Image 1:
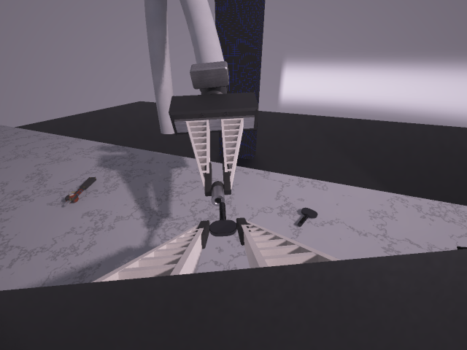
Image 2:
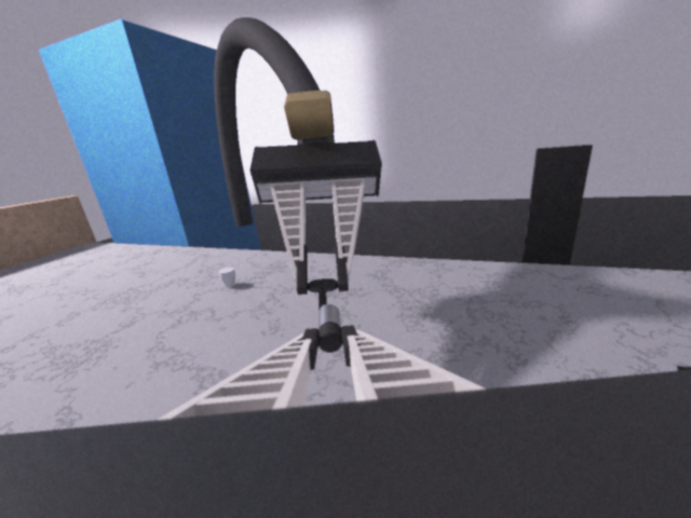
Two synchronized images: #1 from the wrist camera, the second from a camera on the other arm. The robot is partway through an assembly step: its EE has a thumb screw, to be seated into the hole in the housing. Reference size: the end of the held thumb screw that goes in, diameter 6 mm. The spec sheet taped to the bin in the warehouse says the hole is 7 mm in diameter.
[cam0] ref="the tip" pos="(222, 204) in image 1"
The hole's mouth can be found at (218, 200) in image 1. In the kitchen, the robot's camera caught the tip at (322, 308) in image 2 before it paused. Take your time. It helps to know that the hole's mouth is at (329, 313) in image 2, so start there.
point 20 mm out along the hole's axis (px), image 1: (218, 213)
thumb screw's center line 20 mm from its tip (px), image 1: (222, 217)
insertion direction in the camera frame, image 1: [-0.07, -0.46, 0.89]
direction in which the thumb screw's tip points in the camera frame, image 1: [-0.07, -0.46, 0.89]
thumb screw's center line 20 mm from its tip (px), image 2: (322, 294)
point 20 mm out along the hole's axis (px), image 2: (328, 297)
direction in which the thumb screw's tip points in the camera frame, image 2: [0.07, 0.38, -0.92]
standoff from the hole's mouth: 6.0 mm
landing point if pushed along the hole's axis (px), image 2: (322, 313)
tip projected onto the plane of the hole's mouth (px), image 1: (222, 200)
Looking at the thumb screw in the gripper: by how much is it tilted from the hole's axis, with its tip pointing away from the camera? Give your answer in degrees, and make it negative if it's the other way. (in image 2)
0
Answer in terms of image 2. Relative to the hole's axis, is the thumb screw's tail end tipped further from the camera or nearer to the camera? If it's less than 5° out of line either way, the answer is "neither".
neither
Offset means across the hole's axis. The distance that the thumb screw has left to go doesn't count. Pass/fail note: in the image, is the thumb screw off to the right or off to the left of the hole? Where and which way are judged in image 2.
Off to the left
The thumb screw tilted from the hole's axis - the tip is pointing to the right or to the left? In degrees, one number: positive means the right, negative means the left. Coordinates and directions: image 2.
0
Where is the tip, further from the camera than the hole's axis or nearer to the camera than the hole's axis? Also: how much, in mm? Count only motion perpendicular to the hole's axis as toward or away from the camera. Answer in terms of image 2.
further, 0.4 mm
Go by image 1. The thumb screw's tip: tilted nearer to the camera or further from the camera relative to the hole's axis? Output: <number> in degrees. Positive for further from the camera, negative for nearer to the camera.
0
